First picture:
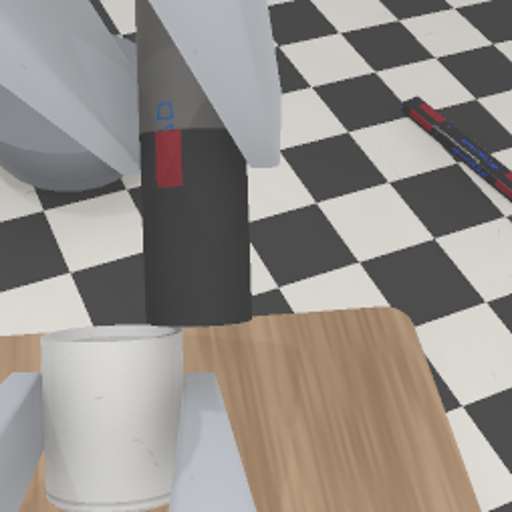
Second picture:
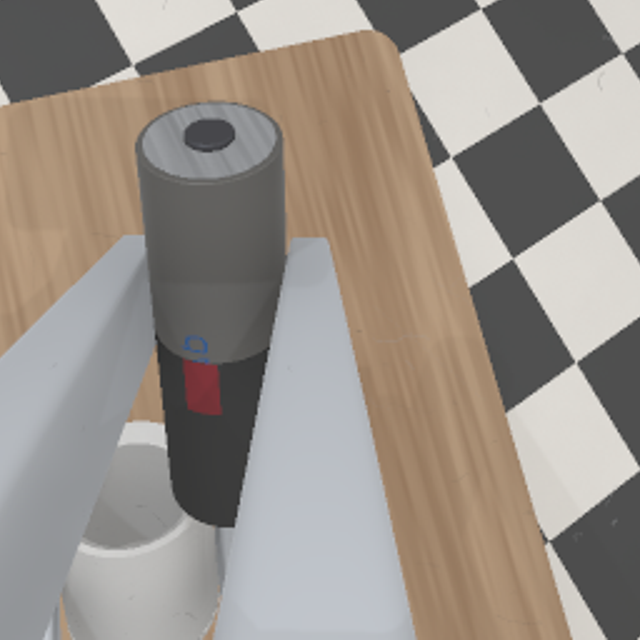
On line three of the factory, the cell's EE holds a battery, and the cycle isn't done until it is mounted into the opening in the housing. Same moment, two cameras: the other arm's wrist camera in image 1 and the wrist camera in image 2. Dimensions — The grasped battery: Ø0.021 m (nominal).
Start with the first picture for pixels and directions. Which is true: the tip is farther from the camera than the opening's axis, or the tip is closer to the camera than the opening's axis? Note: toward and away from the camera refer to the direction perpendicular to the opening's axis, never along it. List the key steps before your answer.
The first picture: tip at (199, 321), opening at (112, 332)
The second picture: tip at (232, 476), opening at (128, 485)
Let g be the gap along the axis, d the offset away from the first picture's camera, and s the offset to the right in the first picture
s ≈ 17.4 mm
In the first picture it looks 1.3 mm out along the axis: 0.99 g + 0.11 d - 0.01 s = 1.3
In the second picture it looks -2.2 mm out along the axis: 0.65 g + 0.76 d + 0.02 s = -2.2
Solving: g = 2.1 mm, d = -5.1 mm
Answer: closer
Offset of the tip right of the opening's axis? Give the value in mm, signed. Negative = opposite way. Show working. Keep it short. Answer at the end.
Tip at (199, 321), opening at (112, 332)
Gap along the axis ≈ 2.0 mm
Pushed straight in, it lands at (199, 332)
Its miss has a component of 87.5 px right
Scale that way ≈ 5.03 px/mm
Offset = 87.5 / 5.03 = 17.4 mm
Answer: 17.4
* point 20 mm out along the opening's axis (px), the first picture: (108, 233)
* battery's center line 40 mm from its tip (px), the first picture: (192, 118)
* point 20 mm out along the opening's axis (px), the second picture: (117, 402)
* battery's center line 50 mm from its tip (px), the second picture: (217, 249)
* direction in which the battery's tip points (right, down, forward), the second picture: [0.00, 0.88, 0.48]
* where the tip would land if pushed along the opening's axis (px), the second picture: (233, 484)
